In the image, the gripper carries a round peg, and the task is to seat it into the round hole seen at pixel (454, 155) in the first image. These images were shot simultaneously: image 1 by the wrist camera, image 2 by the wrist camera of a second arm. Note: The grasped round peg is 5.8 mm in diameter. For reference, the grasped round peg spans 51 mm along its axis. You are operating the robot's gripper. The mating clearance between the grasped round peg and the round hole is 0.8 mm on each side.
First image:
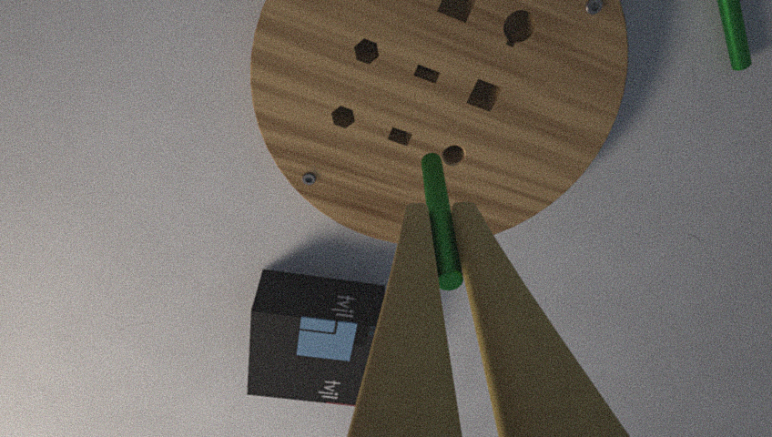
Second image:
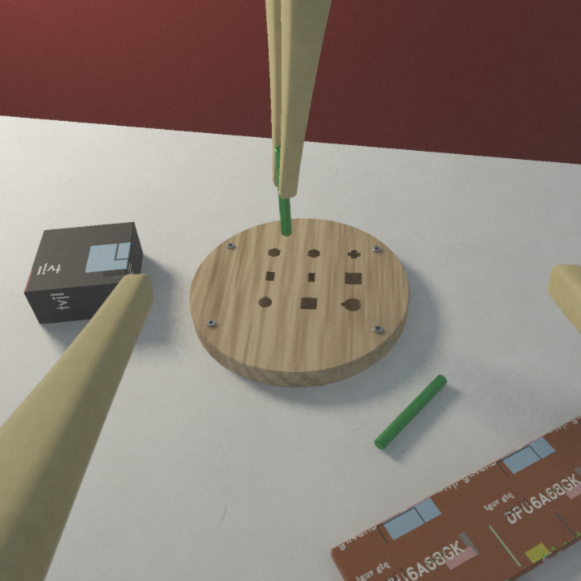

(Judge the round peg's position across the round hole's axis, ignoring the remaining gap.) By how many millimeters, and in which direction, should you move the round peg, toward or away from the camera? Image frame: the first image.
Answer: 19 mm away from the camera
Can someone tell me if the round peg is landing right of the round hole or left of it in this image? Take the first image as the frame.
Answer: It's landing left of it.
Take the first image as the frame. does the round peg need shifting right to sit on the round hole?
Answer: yes
